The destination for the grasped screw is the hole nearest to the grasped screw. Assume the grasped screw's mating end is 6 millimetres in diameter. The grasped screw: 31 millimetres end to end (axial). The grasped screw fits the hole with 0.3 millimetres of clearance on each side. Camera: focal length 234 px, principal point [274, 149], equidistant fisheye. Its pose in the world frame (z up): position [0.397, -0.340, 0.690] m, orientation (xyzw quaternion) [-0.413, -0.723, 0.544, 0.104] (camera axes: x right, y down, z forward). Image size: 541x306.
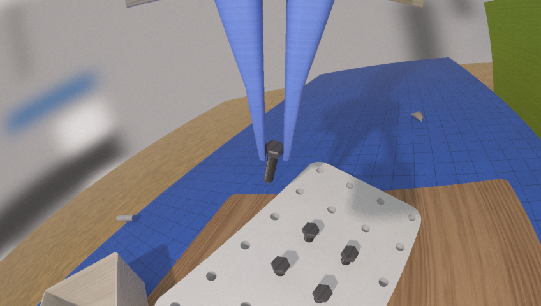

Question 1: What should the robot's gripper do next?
Swing the grasped screw's back end 7.2 degrees left and 9.6 degrees farther from the camera, pivoting on its tip. Move the grasped screw 4.0 mm right and 8.0 mm closer to the camera. Then slide it straight in.

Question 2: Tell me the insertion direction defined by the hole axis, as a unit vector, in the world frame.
[0.00, -0.39, -0.92]

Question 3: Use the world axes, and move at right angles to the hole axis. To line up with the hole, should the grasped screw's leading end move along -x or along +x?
+x

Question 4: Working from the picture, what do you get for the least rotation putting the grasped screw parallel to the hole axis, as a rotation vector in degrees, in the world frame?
[12, -2, 1]

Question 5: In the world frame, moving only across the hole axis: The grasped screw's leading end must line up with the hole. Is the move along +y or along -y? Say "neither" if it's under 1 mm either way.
+y

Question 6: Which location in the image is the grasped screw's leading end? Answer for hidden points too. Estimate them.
[268, 179]

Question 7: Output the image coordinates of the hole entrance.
[275, 216]

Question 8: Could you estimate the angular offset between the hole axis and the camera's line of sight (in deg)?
34.8

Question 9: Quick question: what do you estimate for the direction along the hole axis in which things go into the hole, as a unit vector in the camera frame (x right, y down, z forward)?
[0.00, 0.78, 0.63]

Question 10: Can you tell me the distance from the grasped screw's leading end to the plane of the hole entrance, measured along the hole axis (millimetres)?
29.3

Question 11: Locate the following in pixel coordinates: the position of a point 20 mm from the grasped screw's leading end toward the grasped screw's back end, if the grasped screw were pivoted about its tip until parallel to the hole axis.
[267, 155]

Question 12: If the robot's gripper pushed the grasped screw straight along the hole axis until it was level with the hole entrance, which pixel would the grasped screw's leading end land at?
[269, 207]
